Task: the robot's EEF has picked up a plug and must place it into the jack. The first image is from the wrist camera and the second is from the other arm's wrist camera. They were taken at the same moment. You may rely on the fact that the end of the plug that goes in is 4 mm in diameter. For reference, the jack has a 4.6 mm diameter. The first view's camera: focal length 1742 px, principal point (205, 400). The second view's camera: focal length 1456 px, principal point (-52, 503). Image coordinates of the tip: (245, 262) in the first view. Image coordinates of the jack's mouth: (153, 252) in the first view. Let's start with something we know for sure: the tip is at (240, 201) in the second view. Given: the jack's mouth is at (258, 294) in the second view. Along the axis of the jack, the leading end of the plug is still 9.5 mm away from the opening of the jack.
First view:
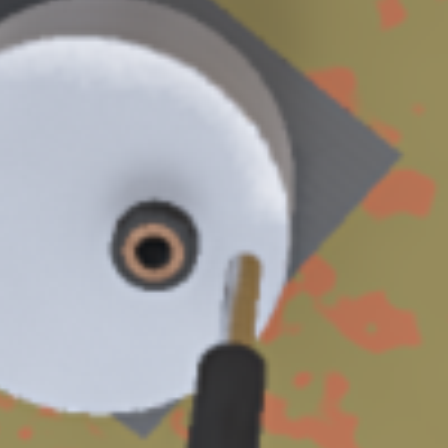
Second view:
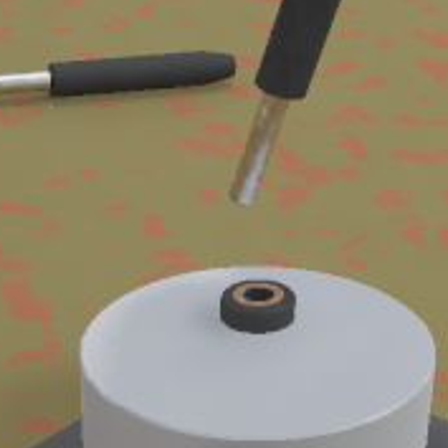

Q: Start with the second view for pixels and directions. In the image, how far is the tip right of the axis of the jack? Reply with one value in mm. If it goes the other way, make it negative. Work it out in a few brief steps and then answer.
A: Tip at (240, 201), jack at (258, 294)
Gap along the axis ≈ 9.5 mm
Pushed straight in, it lands at (238, 259)
Its miss has a component of 20.7 px left
Scale that way ≈ 6.84 px/mm
Offset = 20.7 / 6.84 = 3.0 mm
Answer: -3.0
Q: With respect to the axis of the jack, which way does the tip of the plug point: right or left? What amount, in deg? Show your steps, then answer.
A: Tip at (240, 201)
20 mm back along its center line: (284, 74)
If it were straight, that would be at (243, 68)
The difference has a component of 41.8 px right
At about 7.28 px/mm, that's 41.8 / 7.28 = 5.7 mm
Its rear end leans asin(5.7 / 20) = 17° that way, so its tip points left
Answer: 17° left
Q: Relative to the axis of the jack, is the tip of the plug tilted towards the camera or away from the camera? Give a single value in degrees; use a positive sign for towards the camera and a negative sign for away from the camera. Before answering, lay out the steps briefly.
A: If it were straight, the plug would be seen about 66° from end-on
It's seen about 65° from end-on
Its rear end leans 66 - 65 = 1° towards the camera, so its tip points away from the camera
Answer: -1
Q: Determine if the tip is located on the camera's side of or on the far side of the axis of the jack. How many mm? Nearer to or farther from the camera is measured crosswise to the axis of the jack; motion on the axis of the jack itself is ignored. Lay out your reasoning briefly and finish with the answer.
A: The second view: tip at (240, 201), jack at (258, 294)
The first view: tip at (245, 262), jack at (153, 252)
Let g be the gap along the axis, d the offset away from the second view's camera, and s the offset to the right in the second view
s ≈ -3.0 mm
In the second view it looks 13.7 mm out along the axis: 0.89 g + 0.46 d = 13.7
In the first view it looks 10.5 mm across the axis (right is positive): 0.98 d + 0.22 s = 10.5
Solving: g = 9.5 mm, d = 11.4 mm
Answer: 11.4 mm to the far side
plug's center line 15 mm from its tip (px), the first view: (234, 349)
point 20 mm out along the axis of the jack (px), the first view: (137, 320)
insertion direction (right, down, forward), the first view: [0.06, -0.45, 0.89]
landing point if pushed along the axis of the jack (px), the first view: (248, 232)
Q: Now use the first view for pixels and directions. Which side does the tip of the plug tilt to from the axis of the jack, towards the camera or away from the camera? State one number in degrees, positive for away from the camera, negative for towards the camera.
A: -17
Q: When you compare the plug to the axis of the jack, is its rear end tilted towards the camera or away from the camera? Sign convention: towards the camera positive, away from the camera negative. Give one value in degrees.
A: -17
